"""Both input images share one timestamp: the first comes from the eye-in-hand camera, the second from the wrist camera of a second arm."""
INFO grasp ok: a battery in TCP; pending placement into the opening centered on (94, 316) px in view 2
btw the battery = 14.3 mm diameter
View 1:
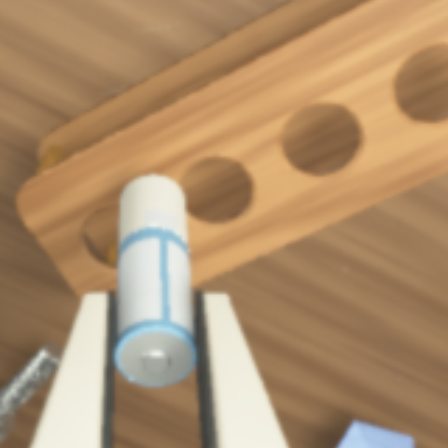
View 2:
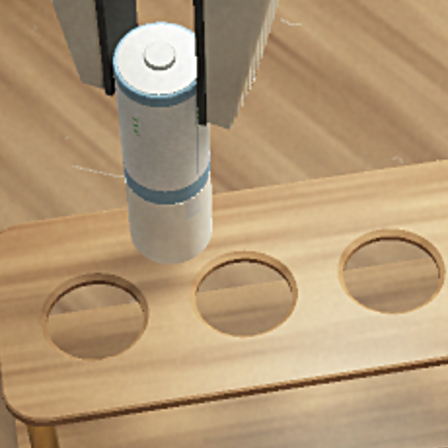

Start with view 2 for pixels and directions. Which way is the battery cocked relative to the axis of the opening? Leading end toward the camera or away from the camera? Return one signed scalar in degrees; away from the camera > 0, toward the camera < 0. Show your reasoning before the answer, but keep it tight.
Leading end at (171, 230)
50 mm back along its center line: (159, 59)
If it were straight, that would be at (151, 25)
The difference has a component of 32.0 px toward the camera
At about 4.76 px/mm, that's 32.0 / 4.76 = 6.7 mm
Its back end leans asin(6.7 / 50) = 8° that way, so its leading end points away from the camera
So: 8
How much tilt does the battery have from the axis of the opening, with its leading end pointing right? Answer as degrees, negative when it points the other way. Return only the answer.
-1
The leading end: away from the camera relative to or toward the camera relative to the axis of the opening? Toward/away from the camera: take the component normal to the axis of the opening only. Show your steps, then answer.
View 2: leading end at (171, 230), opening at (94, 316)
View 1: leading end at (152, 202), opening at (118, 240)
Let g be the gap along the axis, d the offset away from view 2's camera, and s the offset to the right in view 2
s ≈ 15.1 mm
In view 2 it looks 12.8 mm out along the axis: 0.6 g + 0.8 d - 0.03 s = 12.8
In view 1 it looks -9.9 mm out along the axis: 0.5 g - 0.67 d - 0.55 s = -9.9
Solving: g = 9.5 mm, d = 9.5 mm
So: Away
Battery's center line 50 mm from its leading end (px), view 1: (155, 358)
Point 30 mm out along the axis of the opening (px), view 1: (104, 310)
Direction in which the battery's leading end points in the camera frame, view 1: [0.00, -0.59, 0.80]
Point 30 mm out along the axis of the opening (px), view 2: (77, 207)
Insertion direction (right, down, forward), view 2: [0.03, 0.58, 0.81]
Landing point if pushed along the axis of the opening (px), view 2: (174, 263)
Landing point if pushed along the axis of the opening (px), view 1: (154, 183)
